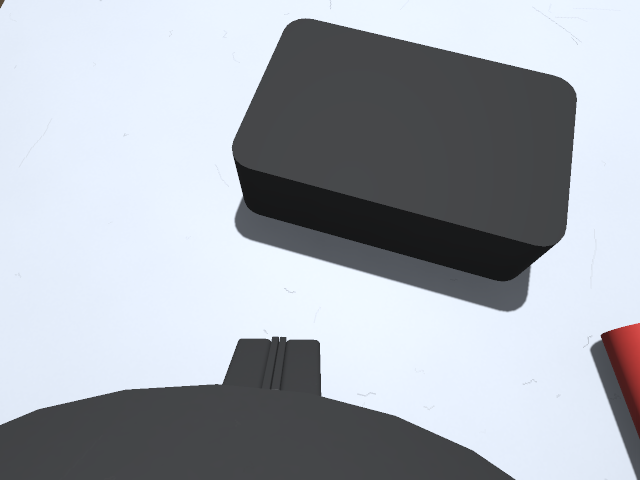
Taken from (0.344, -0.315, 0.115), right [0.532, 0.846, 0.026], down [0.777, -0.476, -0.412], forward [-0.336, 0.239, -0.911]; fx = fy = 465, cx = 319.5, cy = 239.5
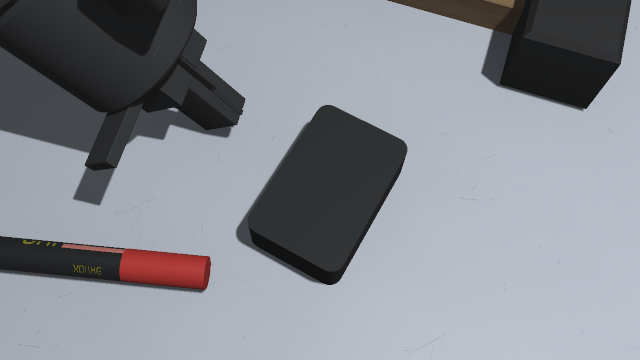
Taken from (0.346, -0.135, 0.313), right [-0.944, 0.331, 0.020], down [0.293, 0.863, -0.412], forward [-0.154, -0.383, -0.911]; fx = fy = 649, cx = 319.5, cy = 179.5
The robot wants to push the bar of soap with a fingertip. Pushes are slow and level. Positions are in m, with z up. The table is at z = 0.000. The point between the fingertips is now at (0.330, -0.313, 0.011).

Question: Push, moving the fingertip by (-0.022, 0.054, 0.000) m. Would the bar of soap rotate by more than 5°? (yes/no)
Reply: yes

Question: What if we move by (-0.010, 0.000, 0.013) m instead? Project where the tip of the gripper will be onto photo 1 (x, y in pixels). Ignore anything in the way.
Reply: (251, 336)

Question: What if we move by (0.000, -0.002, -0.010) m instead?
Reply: (274, 396)
